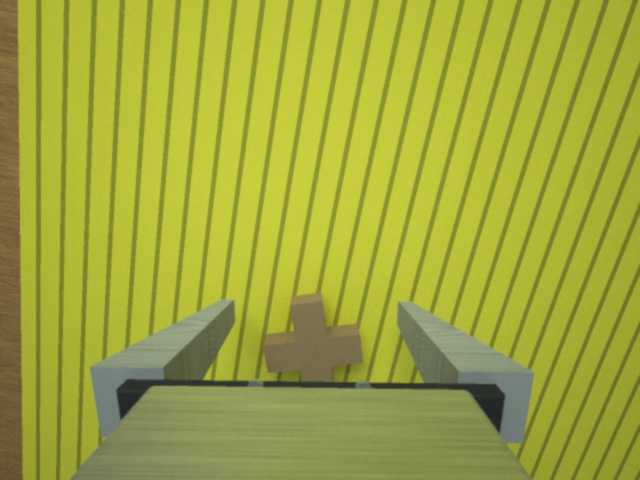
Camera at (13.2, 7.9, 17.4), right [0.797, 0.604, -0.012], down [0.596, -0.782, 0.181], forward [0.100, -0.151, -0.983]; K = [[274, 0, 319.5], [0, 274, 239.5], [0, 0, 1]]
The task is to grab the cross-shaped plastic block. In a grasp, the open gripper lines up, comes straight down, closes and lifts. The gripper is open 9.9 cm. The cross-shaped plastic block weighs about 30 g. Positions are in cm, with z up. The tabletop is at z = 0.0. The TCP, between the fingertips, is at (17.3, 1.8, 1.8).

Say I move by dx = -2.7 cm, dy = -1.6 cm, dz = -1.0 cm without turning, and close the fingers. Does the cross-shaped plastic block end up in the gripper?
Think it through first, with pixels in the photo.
Open fingertips: (191, 299) and (344, 300)
Their height above the table: 0.8 cm
Way in: clear.
The fingers overlap it by 0.7 cm from their tips.
They meet a corner or a slope.
That's too steep for friction to hold.
Answer: No.

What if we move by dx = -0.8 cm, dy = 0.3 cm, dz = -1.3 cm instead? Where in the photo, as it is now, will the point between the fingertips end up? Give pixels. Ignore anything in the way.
(308, 292)

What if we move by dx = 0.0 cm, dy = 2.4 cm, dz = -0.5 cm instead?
(339, 278)
